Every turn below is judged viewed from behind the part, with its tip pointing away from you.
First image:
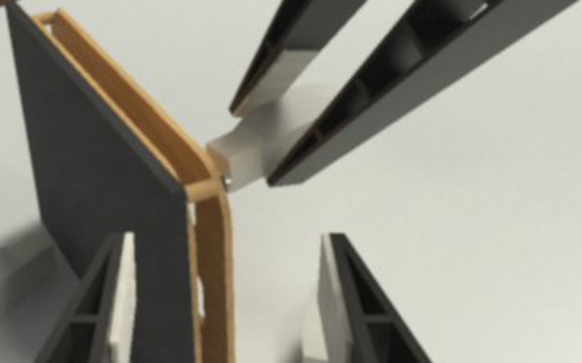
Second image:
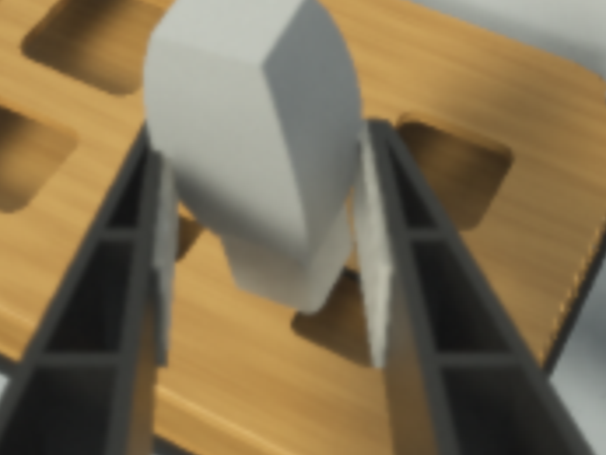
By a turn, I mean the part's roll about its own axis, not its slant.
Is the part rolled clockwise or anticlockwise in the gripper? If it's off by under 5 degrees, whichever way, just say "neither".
clockwise
